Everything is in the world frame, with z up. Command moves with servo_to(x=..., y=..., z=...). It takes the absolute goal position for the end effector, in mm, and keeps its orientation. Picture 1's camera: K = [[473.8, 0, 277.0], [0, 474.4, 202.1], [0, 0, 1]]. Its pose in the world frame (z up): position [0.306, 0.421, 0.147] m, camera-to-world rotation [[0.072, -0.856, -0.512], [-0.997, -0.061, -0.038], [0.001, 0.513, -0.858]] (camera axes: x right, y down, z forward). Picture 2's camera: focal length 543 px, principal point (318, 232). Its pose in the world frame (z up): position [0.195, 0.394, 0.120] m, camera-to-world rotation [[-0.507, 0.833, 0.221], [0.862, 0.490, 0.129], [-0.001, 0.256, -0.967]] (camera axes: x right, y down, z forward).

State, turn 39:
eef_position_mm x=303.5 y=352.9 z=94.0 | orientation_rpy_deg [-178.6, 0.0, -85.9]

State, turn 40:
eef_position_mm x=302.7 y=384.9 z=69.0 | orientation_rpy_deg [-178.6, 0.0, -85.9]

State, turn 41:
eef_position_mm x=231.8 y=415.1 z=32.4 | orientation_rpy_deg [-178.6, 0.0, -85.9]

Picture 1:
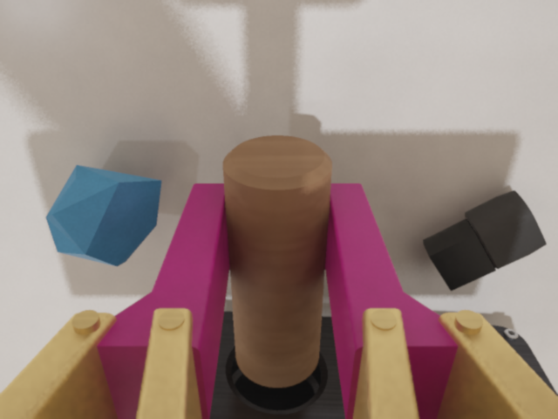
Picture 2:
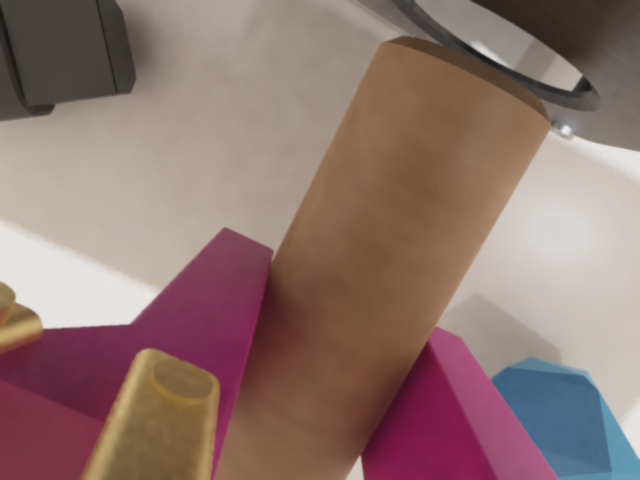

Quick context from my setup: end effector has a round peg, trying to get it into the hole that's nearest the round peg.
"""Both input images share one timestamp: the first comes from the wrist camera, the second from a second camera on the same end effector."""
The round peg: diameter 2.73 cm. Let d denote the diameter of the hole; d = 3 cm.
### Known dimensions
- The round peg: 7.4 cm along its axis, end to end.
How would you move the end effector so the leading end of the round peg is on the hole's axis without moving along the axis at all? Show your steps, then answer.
Now at x=231.8 y=415.1 z=32.4
Move by x=0.0 y=-0.1 z=1.8
x: 231.8 + 0.0 = 231.8
y: 415.1 - 0.1 = 415.0
z: 32.4 + 1.8 = 34.2
Answer: servo_to(x=231.8, y=415.0, z=34.2)
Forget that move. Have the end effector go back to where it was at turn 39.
servo_to(x=303.5, y=352.9, z=94.0)
